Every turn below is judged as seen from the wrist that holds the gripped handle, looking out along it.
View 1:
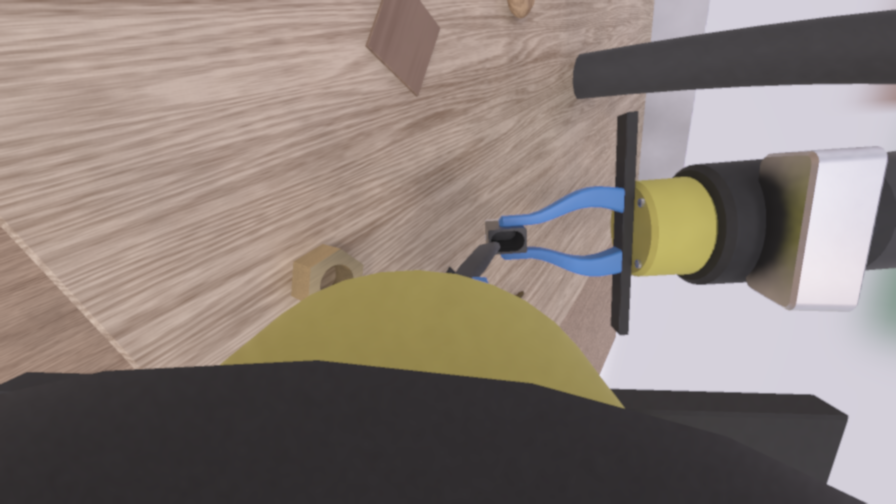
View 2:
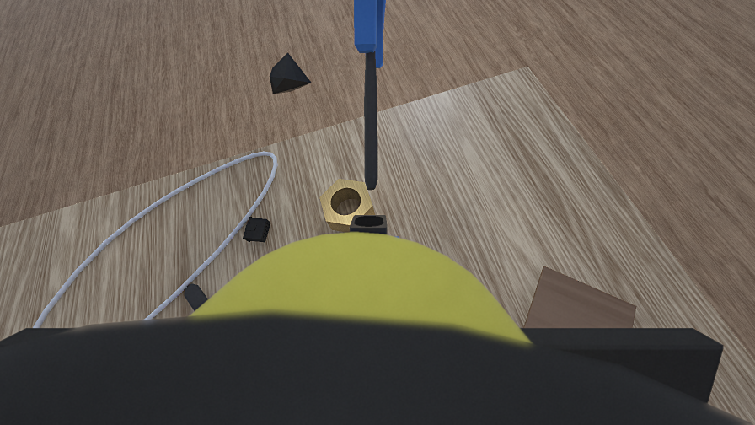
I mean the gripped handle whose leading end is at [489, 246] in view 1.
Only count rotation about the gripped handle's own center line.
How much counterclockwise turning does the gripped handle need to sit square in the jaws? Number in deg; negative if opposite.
-16.1
